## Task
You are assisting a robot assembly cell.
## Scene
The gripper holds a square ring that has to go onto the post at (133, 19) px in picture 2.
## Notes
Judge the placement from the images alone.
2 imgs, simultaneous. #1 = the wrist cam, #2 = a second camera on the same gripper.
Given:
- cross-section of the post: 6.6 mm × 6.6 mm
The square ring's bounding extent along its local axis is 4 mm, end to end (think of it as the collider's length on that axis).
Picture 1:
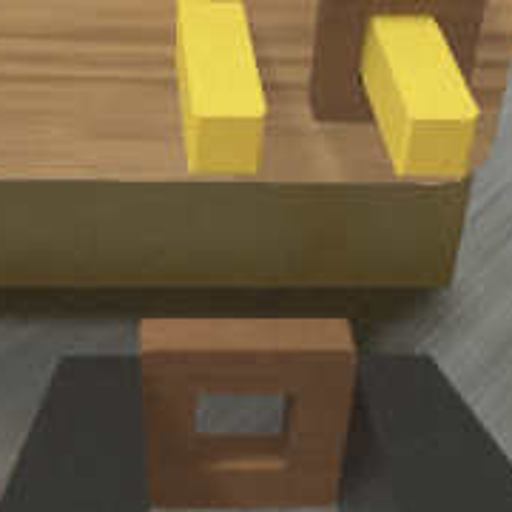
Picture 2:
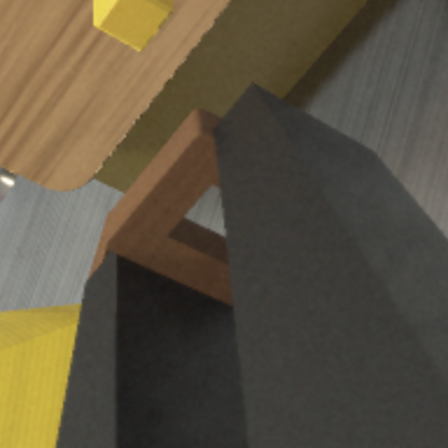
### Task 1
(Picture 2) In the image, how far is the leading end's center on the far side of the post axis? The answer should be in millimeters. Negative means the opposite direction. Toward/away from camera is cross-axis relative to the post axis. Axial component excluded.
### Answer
6.3

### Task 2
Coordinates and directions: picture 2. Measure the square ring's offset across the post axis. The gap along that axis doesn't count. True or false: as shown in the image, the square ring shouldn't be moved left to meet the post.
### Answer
False

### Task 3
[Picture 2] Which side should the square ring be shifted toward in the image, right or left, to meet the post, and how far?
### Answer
Left, 6.9 mm
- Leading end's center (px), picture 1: [238, 398]
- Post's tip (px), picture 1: [227, 145]
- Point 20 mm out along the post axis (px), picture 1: [248, 267]
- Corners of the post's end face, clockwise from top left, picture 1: [197, 116], [260, 117], [255, 172], [195, 172]
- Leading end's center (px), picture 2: [217, 198]
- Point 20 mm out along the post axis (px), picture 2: [139, 123]
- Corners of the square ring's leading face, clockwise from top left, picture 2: [197, 103], [333, 177], [234, 280], [102, 218]
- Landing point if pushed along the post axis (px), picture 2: [198, 61]
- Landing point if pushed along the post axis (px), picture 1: [215, 233]
